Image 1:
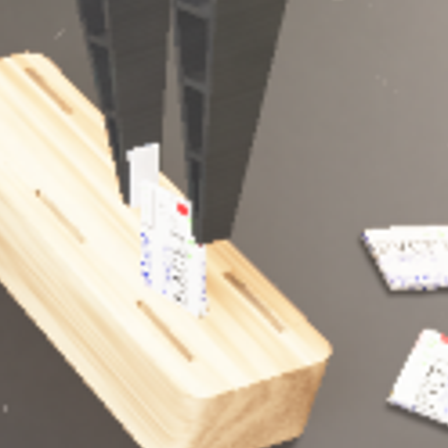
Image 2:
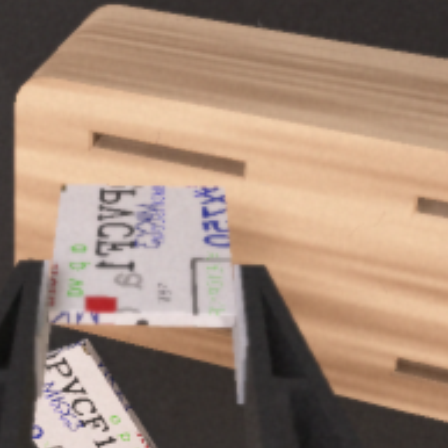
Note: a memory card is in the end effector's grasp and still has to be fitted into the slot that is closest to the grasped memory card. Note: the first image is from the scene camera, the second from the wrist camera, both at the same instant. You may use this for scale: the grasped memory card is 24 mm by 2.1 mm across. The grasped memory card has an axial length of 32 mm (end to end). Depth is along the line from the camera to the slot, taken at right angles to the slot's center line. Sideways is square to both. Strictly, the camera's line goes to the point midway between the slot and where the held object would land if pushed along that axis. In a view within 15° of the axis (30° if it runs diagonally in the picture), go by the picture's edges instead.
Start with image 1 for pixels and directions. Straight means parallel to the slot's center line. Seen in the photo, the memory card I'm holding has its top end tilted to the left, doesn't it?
Yes

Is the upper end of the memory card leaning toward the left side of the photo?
Yes

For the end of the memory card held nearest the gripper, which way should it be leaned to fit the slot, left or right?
right

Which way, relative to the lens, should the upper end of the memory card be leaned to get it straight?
Toward the lens
